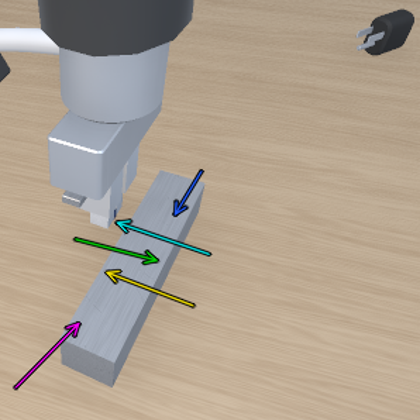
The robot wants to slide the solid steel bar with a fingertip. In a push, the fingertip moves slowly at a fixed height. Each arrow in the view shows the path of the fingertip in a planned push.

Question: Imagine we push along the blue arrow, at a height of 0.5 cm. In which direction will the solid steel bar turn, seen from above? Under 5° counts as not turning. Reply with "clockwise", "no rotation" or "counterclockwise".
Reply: no rotation

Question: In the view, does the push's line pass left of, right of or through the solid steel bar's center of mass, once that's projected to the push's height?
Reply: Through it

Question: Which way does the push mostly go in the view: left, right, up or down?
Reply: down

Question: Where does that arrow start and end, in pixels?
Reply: From (201, 171) to (175, 214)
